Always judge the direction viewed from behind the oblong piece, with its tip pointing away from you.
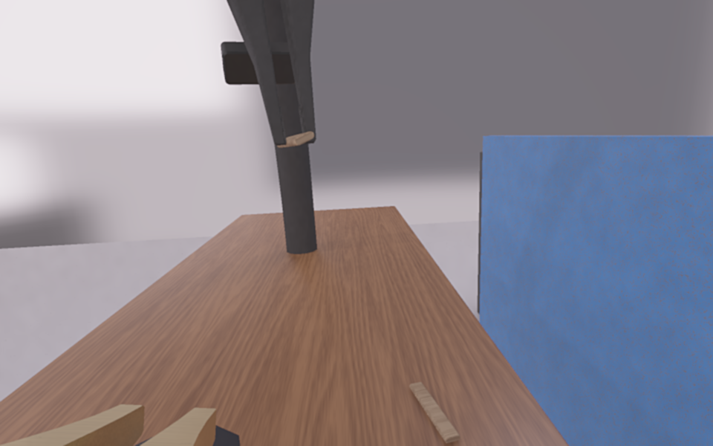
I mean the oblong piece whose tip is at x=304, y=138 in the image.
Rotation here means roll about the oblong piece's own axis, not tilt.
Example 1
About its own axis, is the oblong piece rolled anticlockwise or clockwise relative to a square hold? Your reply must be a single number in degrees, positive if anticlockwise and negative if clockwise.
-21
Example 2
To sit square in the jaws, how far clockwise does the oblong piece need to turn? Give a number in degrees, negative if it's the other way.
-21
